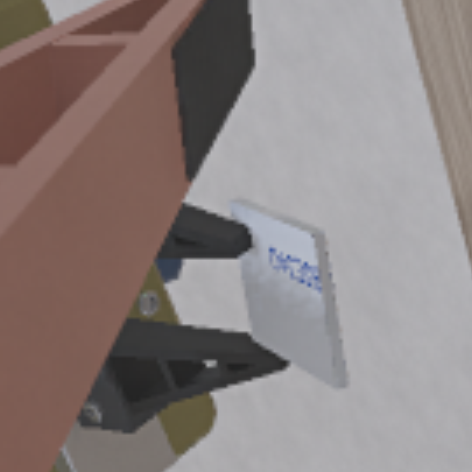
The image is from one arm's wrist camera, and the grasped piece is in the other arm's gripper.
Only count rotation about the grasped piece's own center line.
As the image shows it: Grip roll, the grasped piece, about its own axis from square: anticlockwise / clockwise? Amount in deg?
clockwise, 12°

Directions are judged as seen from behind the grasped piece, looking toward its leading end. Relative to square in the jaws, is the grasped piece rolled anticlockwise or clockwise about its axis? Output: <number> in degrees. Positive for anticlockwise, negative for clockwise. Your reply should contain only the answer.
12

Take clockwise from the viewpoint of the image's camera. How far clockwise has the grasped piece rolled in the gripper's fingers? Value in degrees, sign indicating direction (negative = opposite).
12

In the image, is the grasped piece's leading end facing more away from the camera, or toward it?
toward

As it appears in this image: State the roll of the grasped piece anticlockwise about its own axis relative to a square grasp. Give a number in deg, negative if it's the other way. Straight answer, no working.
-12
